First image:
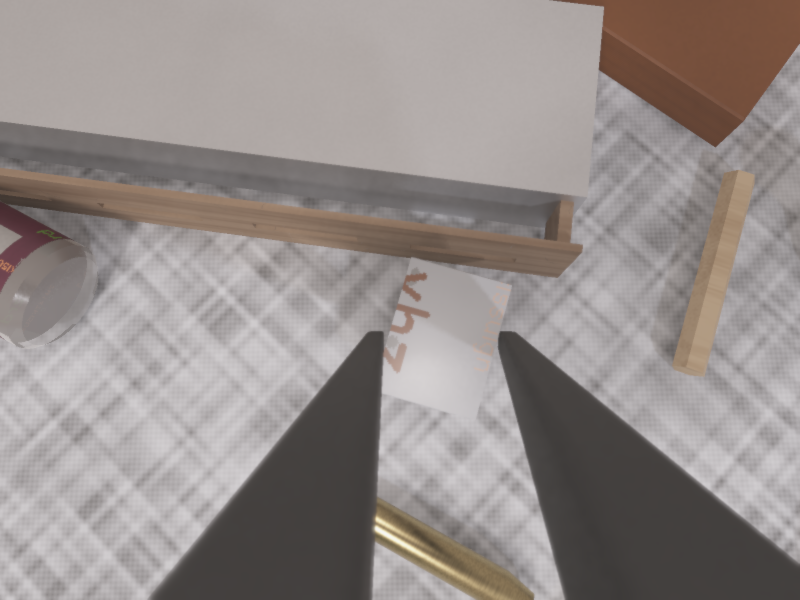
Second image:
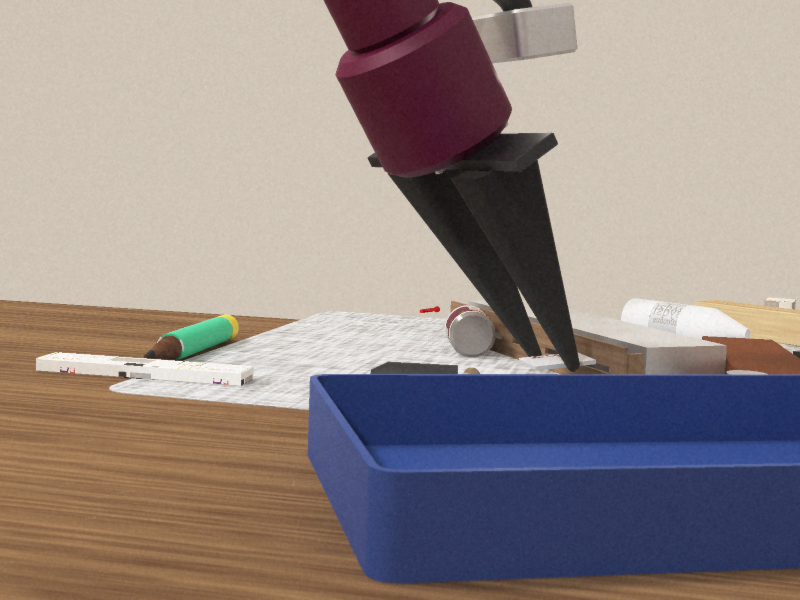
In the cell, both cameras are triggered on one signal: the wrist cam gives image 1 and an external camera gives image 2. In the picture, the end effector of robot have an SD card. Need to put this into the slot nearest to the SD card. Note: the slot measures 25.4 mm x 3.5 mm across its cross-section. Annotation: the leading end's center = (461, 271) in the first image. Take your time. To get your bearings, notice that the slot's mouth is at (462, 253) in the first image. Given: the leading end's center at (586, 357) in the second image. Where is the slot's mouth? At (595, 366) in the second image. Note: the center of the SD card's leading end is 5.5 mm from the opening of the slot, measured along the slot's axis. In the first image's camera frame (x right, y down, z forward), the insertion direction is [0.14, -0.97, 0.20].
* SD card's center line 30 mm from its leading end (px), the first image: (426, 397)
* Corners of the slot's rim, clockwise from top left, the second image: (582, 358), (609, 366), (608, 373), (581, 365)
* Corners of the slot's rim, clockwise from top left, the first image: (410, 244), (516, 258), (514, 262), (410, 248)
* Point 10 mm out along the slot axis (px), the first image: (457, 294)
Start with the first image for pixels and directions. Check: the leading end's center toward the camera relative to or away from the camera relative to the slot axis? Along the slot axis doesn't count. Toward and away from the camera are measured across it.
Toward
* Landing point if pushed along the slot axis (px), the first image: (464, 248)
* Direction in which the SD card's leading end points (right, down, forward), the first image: [0.28, -0.96, 0.10]
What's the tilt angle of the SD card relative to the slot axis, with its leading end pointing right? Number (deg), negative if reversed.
8
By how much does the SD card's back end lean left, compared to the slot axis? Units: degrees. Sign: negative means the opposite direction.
8
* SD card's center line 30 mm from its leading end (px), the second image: (530, 363)
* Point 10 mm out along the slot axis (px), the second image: (578, 366)
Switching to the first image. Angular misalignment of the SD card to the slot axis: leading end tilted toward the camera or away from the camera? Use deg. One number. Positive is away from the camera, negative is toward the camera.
-5
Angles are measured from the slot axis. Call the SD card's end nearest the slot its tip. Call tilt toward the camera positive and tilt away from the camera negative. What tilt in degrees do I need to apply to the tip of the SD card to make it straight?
-5°
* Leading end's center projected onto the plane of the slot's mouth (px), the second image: (595, 357)
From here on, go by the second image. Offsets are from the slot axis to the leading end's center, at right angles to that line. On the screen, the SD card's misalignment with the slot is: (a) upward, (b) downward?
(a) upward
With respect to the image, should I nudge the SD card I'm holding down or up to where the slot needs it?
down
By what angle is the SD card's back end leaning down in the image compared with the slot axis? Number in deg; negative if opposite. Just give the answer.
4
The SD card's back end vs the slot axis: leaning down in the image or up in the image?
Down
